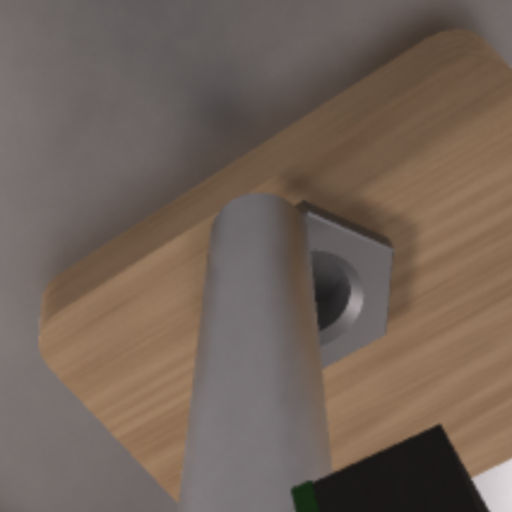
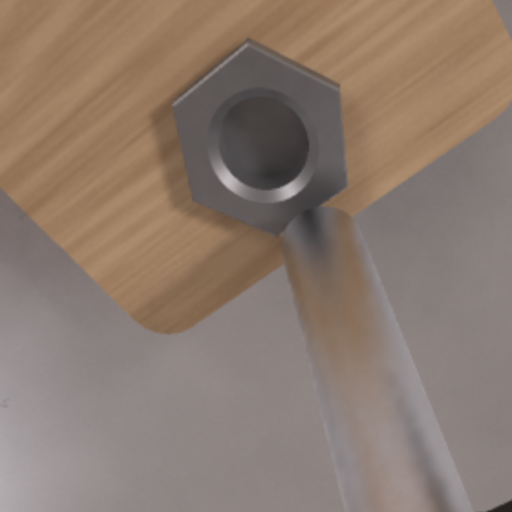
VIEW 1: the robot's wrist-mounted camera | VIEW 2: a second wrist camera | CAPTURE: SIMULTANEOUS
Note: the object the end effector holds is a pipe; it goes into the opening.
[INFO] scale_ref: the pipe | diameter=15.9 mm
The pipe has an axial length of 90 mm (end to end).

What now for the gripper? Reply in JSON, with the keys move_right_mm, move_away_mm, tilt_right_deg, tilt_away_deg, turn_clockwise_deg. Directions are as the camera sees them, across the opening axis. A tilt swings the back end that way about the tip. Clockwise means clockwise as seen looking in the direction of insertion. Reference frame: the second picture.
{"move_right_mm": -11.6, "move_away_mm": -15.2, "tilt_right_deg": -9, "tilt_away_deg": -6, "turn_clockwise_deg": 0}
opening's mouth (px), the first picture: [305, 302]
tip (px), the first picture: [258, 240]
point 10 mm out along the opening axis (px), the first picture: [315, 334]
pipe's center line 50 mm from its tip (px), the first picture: [257, 407]
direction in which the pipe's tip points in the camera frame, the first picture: [0.09, -0.53, 0.84]
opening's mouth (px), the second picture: [263, 148]
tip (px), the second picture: [321, 245]
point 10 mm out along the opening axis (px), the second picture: [260, 166]
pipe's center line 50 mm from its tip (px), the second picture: [377, 417]
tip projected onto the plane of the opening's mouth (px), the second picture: [321, 231]
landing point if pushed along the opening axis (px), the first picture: [253, 220]
